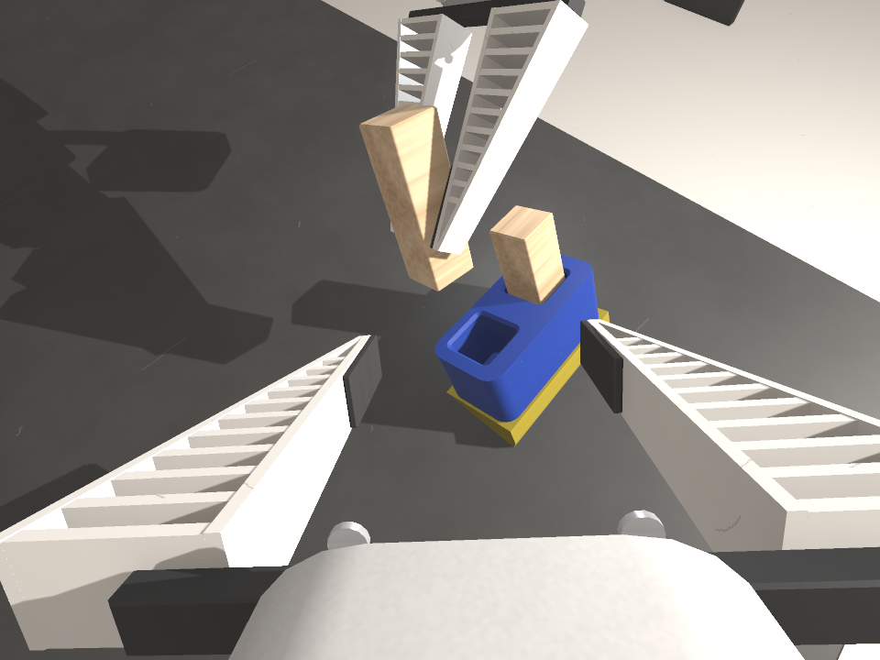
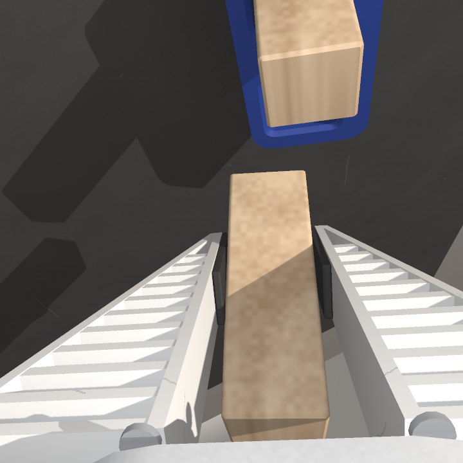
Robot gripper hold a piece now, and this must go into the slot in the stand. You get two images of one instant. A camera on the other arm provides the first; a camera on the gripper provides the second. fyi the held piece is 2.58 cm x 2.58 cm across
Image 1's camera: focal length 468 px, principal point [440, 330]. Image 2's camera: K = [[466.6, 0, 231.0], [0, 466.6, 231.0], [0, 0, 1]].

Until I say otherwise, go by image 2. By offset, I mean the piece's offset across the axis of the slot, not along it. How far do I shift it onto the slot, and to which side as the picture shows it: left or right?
16 mm to the right
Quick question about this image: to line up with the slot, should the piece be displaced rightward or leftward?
It should be displaced rightward.
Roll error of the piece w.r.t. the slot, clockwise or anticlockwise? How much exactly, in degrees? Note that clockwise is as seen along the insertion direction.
3.6° clockwise
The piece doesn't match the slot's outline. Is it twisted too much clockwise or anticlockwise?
clockwise
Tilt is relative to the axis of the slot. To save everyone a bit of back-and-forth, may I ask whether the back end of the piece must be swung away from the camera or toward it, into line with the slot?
Away
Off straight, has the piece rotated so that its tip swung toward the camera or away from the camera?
Away from the camera
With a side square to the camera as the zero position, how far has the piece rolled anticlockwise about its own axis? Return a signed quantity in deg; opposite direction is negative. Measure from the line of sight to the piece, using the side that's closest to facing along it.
1.0
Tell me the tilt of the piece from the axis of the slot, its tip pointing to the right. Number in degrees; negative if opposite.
1.3
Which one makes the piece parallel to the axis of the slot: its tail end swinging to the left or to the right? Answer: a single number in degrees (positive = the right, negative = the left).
1.3
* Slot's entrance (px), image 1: [482, 336]
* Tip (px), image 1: [441, 273]
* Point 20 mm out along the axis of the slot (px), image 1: [473, 312]
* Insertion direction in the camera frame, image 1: [0.32, 0.66, 0.68]
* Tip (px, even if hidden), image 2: [268, 195]
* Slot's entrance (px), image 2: [302, 106]
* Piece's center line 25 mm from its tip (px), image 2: [270, 251]
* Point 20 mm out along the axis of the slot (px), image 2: [307, 144]
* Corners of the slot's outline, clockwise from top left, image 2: [261, 83], [340, 72], [338, 126], [269, 135]
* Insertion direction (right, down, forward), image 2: [-0.02, -0.87, 0.50]
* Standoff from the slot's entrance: 42 mm
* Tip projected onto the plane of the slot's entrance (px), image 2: [262, 109]
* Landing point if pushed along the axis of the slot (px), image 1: [463, 326]
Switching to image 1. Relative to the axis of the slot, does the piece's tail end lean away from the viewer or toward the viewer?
Away
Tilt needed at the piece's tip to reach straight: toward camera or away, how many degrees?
Away, 5.7°
